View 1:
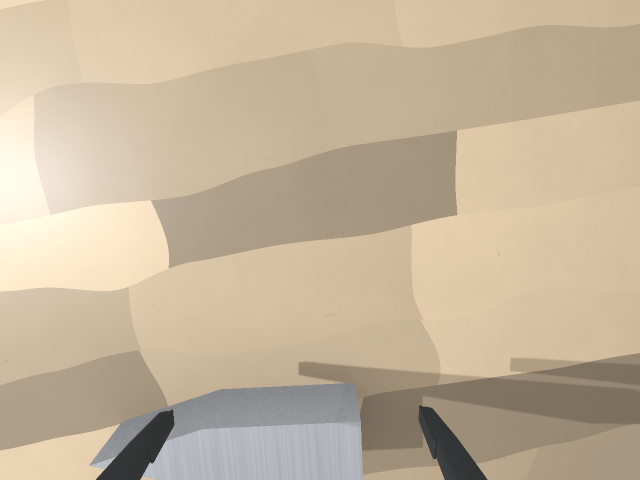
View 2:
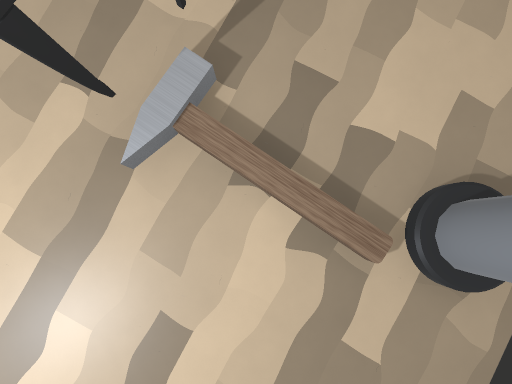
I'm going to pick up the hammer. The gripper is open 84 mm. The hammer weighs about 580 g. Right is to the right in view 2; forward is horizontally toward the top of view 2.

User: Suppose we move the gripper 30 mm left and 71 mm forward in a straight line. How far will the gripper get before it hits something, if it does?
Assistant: All the way
